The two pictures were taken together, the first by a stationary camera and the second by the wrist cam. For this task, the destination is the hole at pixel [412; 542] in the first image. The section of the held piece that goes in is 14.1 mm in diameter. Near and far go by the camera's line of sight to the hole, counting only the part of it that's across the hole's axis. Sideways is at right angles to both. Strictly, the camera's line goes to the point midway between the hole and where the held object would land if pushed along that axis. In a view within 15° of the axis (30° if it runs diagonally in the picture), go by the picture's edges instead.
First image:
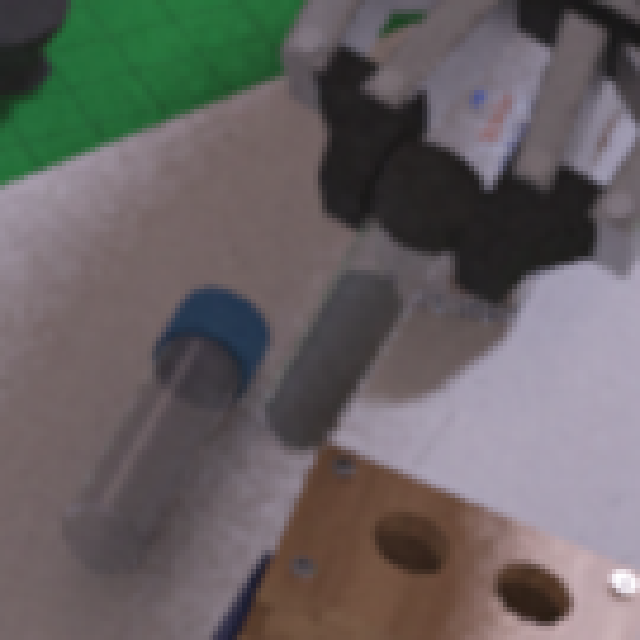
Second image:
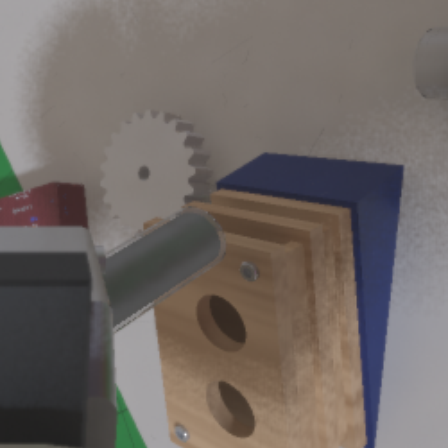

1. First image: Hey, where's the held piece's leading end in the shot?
(292, 428)
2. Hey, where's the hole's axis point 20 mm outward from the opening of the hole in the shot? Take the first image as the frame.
(447, 466)
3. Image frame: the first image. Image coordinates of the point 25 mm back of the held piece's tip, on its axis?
(346, 336)
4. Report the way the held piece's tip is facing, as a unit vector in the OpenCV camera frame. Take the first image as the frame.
[-0.38, 0.61, 0.70]
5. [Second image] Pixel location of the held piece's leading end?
(202, 233)
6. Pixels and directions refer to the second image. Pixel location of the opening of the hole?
(220, 323)
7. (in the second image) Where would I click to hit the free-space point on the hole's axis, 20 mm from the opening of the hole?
(165, 357)
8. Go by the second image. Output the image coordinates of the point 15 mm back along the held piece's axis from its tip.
(156, 262)
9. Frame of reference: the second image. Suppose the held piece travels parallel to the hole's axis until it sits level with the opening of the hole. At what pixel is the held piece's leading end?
(228, 221)
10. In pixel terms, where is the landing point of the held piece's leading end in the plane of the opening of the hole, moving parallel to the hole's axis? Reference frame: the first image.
(278, 463)
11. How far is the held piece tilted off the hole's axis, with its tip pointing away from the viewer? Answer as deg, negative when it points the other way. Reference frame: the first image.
+1
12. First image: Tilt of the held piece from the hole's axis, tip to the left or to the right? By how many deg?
6 deg left
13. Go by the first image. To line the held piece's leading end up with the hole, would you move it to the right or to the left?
right
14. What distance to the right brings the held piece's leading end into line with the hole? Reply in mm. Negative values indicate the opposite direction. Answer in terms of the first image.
+27.4
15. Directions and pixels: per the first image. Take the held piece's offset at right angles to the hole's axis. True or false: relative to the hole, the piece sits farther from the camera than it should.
True
